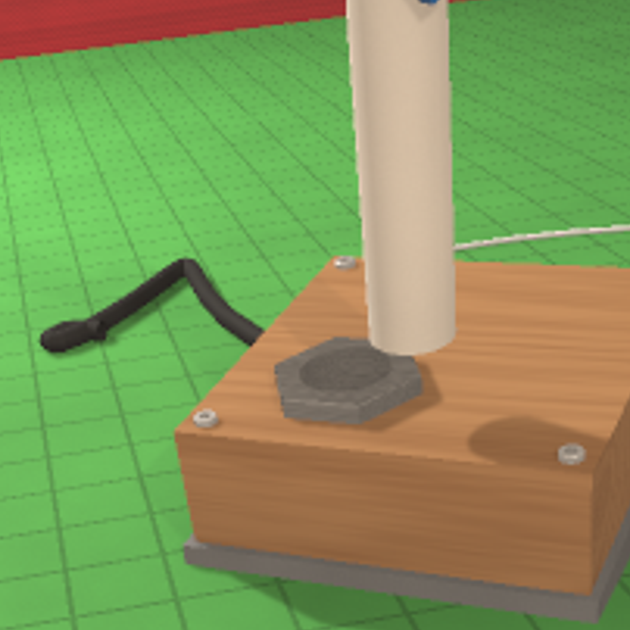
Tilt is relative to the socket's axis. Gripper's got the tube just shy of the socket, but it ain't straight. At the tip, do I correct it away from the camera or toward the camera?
Toward
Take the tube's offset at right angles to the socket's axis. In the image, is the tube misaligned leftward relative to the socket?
No
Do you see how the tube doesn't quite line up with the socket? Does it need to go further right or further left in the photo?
It needs to go further left.
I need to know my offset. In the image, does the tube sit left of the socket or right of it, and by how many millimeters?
Right of it, 14.9 mm
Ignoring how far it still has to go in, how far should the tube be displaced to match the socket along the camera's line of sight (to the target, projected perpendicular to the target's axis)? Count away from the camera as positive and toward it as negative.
+12.4 mm
